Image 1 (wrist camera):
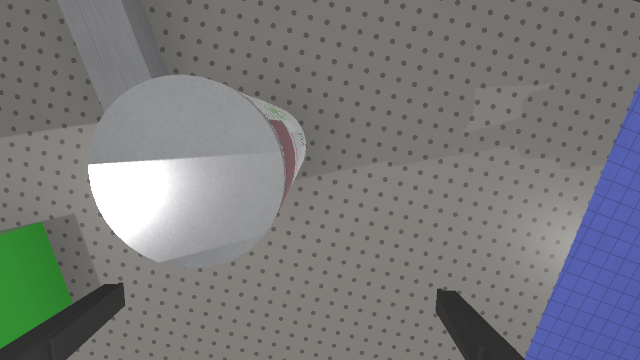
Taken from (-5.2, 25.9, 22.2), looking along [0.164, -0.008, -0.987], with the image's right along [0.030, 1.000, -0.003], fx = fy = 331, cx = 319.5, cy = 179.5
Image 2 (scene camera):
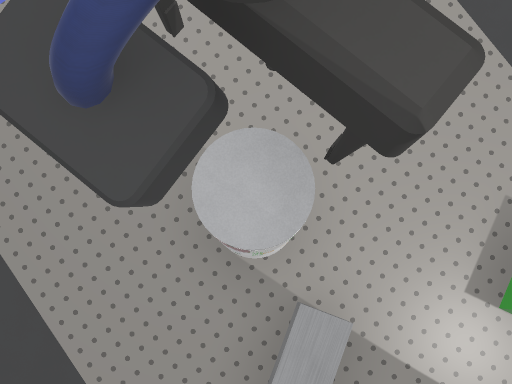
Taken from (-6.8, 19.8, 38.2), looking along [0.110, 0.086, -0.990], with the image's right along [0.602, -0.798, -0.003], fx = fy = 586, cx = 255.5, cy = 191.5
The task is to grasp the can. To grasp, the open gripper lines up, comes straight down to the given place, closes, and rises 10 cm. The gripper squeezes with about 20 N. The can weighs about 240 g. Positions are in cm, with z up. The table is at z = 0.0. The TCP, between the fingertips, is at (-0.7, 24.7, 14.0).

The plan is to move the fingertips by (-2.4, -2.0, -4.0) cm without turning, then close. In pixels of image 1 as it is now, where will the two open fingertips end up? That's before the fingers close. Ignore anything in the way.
(127, 182) and (348, 186)

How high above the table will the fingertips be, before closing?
10.0 cm

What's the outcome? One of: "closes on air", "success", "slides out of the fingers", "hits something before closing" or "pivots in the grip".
success
